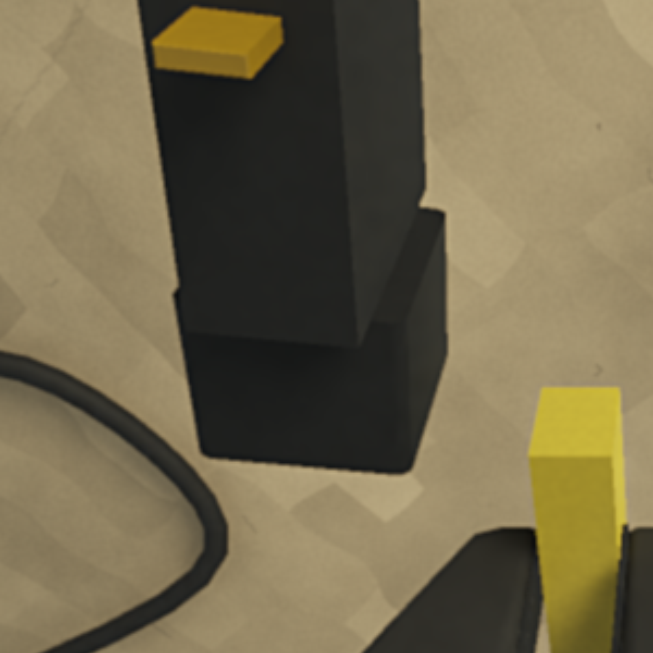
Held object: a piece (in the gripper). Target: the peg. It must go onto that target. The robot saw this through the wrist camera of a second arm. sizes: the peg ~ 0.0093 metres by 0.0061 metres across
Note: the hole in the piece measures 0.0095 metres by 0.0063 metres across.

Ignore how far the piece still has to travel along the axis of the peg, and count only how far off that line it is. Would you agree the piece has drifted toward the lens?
No
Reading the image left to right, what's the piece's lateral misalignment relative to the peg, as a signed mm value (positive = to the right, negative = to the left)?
-17.6 mm
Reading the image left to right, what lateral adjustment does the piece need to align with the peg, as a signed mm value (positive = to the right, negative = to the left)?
+17.6 mm
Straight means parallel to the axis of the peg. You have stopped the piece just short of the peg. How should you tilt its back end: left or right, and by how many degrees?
Left, 6.8°
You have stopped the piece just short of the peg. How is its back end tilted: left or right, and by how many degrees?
Right, 6.8°
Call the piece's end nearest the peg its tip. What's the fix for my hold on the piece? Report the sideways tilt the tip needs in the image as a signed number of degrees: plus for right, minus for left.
6.8°
